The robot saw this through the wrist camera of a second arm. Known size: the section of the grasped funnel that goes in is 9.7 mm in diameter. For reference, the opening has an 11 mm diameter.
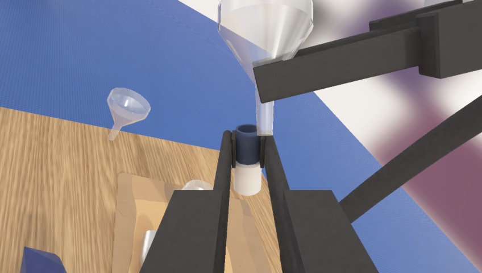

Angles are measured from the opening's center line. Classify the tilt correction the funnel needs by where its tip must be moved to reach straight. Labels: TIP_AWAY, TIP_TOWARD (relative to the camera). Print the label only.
TIP_AWAY
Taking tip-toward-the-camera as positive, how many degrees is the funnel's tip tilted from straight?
30 degrees
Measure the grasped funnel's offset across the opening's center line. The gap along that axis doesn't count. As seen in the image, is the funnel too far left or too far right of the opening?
Too far right
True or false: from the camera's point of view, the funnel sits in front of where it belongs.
True
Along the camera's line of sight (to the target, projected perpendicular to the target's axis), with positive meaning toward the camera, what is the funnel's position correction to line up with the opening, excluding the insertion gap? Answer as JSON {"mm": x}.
{"mm": -12.7}
